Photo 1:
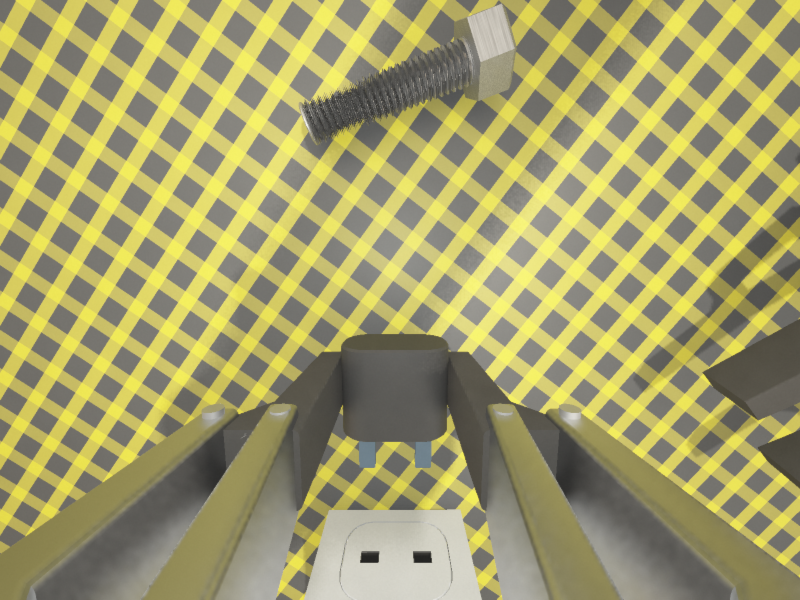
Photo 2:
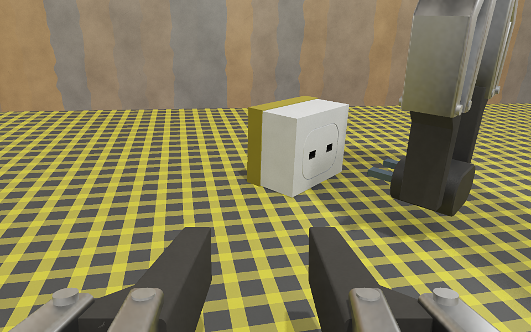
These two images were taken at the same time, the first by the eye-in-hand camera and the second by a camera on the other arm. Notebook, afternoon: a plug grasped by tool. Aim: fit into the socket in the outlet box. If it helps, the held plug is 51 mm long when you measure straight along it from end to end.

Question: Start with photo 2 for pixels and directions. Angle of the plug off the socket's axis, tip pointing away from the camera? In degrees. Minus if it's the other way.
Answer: 0.2
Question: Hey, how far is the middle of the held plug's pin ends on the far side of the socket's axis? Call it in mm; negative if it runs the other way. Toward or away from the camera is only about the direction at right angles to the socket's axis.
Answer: 0.1
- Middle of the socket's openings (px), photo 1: (396,556)
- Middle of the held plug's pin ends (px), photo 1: (395,465)
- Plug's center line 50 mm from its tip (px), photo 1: (395,344)
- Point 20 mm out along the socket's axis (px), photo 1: (395,514)
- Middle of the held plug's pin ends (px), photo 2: (377,166)
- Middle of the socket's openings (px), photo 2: (321,151)
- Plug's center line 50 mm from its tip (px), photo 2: (462,189)
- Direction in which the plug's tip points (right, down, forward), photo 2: [-0.76, -0.26, 0.60]
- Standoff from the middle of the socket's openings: 41.7 mm
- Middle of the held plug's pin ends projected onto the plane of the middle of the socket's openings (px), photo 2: (321,151)
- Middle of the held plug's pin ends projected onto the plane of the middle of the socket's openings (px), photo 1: (395,556)
